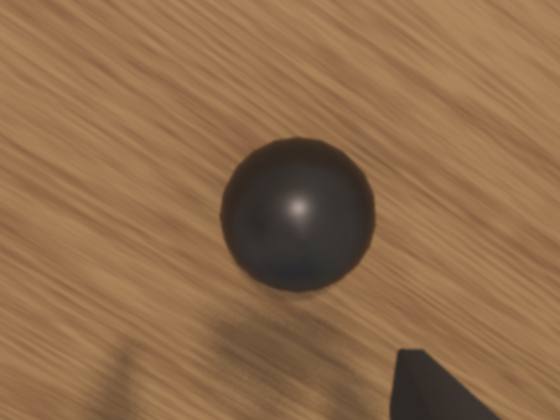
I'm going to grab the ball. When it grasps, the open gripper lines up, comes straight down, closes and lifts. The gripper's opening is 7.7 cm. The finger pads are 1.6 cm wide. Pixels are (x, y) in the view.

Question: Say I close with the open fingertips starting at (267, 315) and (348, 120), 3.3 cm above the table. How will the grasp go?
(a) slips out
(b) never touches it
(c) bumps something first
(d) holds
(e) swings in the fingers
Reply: d
